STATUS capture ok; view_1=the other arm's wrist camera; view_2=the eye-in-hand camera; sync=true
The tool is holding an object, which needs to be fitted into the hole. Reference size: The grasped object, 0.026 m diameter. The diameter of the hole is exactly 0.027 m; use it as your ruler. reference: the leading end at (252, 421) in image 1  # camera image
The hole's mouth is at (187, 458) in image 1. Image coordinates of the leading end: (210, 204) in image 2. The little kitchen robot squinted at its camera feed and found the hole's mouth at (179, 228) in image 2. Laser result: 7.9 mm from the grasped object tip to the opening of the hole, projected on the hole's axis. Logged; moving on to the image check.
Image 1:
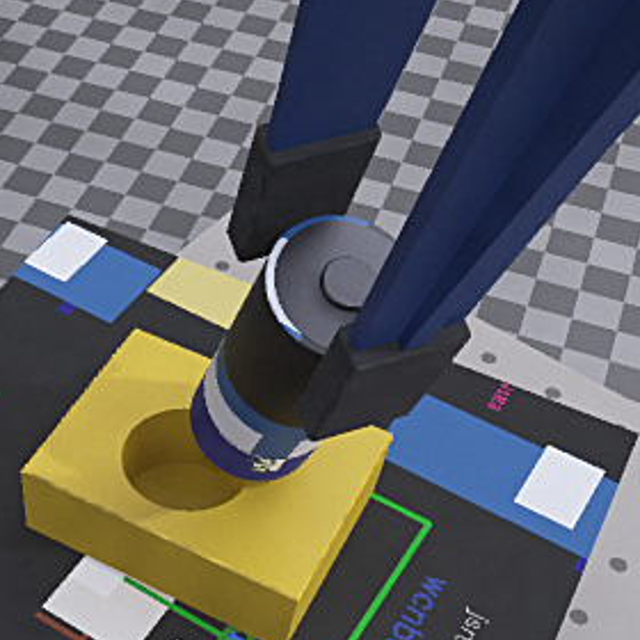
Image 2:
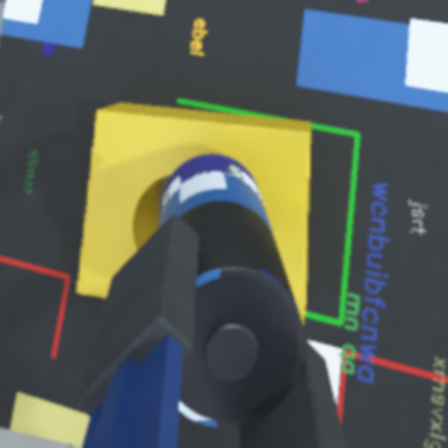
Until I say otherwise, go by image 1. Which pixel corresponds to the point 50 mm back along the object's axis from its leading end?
(347, 286)
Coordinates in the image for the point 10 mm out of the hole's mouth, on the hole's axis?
(190, 425)
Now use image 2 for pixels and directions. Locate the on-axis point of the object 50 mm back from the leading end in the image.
(230, 348)
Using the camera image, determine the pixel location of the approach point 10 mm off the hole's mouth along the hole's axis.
(170, 240)
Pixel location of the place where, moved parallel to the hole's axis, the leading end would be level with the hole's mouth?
(216, 196)
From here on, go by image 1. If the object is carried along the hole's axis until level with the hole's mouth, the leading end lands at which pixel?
(248, 446)
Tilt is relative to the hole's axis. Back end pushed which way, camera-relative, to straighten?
Away from the camera.
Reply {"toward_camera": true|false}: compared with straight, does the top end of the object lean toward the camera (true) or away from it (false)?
{"toward_camera": true}
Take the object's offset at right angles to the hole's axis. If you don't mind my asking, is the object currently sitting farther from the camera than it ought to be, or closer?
farther
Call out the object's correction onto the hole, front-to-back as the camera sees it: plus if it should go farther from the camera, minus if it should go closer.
-5 mm
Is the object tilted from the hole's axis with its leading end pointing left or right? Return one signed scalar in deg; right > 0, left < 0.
-12
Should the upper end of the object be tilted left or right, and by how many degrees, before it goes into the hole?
Left, 12 degrees
